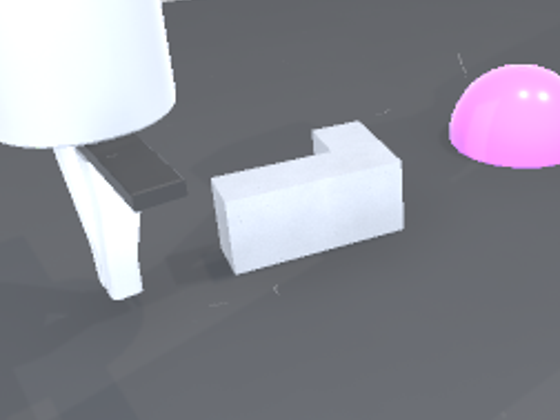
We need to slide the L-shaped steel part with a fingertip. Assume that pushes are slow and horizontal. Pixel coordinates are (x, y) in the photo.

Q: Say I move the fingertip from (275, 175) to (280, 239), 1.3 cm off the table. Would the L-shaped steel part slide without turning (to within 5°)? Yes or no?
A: No
